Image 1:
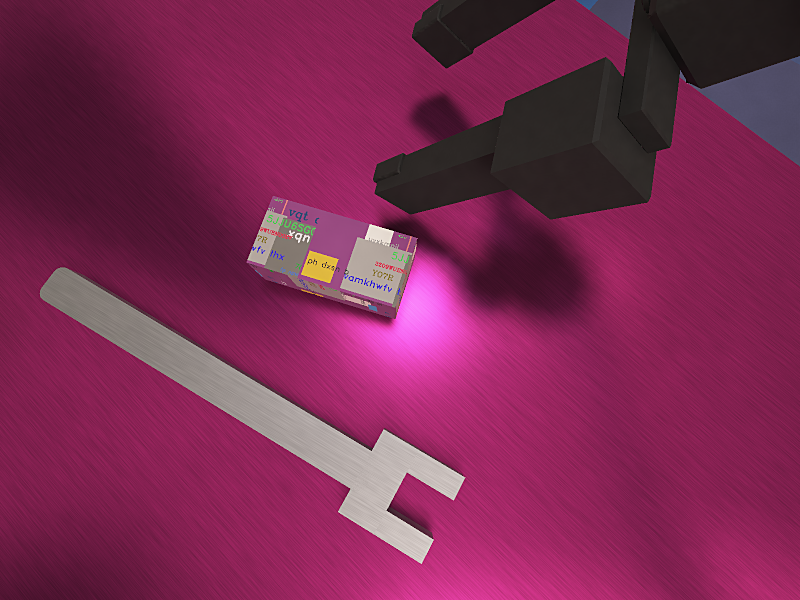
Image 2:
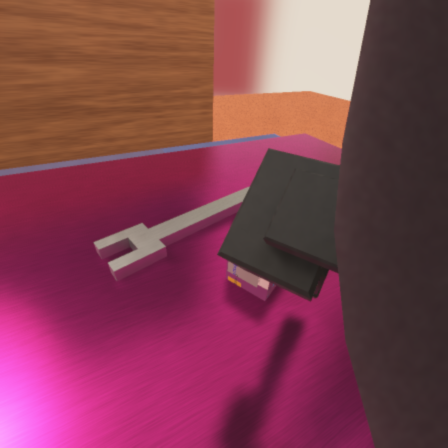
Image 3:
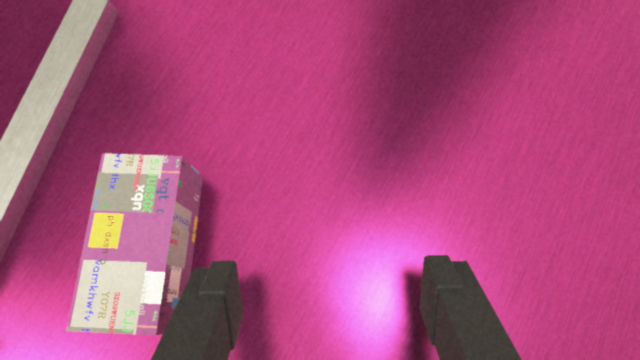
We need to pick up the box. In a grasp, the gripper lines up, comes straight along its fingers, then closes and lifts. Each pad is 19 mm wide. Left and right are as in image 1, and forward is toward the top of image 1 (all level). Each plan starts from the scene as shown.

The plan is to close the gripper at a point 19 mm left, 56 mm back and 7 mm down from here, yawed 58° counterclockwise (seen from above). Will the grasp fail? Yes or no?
Yes

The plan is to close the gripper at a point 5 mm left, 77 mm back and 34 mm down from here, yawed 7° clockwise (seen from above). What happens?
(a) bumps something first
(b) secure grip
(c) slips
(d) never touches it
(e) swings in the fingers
a

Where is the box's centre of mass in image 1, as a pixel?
[336, 260]

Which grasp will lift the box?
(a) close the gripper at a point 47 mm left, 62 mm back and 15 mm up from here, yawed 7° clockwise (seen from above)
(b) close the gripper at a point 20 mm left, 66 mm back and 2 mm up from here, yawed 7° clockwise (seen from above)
(b)

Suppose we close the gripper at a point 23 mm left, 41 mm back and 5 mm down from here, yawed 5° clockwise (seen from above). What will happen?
A finger hits the box on the way in.

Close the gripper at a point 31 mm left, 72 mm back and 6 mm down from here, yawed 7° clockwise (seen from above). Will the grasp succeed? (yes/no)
yes

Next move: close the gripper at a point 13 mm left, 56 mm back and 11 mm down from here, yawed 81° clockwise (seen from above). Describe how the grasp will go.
A finger hits the box on the way in.

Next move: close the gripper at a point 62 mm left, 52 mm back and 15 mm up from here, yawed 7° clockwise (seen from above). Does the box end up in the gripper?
No

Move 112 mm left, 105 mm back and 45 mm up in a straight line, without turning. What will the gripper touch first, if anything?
The box
